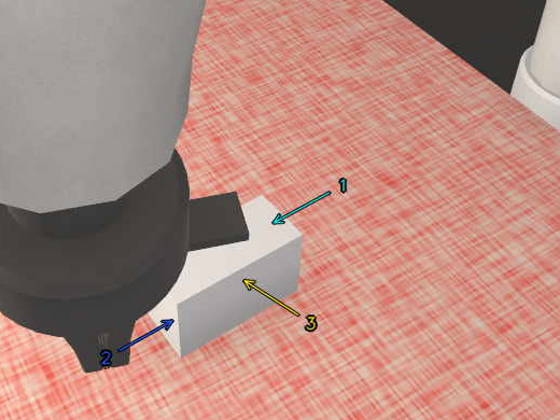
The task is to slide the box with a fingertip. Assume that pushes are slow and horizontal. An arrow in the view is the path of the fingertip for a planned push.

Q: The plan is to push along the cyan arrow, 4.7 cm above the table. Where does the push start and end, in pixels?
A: From (329, 192) to (273, 222)

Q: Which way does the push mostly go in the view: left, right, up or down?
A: left

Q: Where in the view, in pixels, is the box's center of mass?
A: (222, 274)

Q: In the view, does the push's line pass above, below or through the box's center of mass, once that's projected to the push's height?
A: Through it

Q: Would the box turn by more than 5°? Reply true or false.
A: false
